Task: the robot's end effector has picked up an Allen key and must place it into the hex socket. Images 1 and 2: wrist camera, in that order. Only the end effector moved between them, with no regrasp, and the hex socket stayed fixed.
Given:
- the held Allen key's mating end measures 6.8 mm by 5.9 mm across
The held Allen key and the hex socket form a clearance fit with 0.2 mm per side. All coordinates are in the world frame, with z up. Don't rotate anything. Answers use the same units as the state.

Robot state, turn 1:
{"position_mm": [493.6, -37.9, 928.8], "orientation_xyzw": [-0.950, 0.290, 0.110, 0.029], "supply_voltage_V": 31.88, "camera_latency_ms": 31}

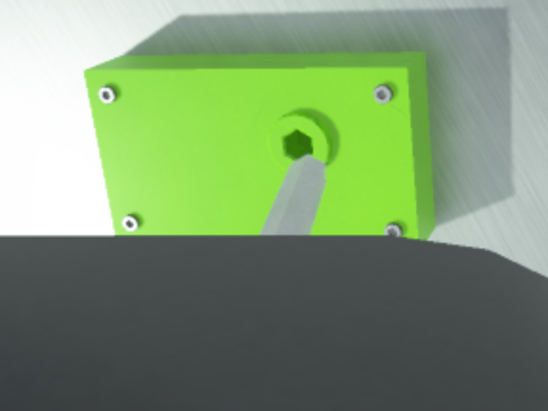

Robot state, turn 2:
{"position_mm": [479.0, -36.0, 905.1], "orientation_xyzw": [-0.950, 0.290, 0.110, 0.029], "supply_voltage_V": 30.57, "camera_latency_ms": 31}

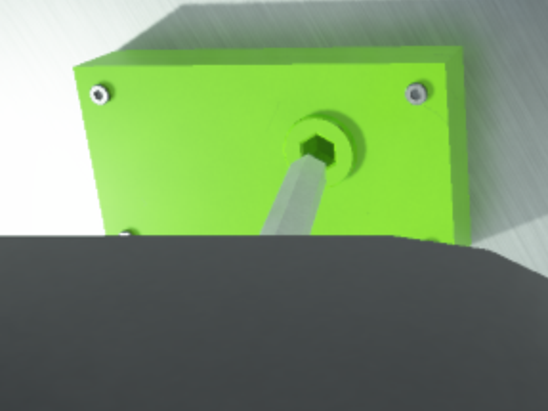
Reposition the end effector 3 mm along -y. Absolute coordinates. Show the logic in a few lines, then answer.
Now at [479.0, -36.0, 905.1]
Move by [0.0, -3.0, 0.0]
x: 479.0 + 0.0 = 479.0
y: -36.0 - 3.0 = -39.0
z: 905.1 + 0.0 = 905.1
Final answer: [479.0, -39.0, 905.1]
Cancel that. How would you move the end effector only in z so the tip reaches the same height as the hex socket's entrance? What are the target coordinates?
[479.0, -36.0, 885.9]
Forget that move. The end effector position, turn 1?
[493.6, -37.9, 928.8]
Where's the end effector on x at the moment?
479.0 mm
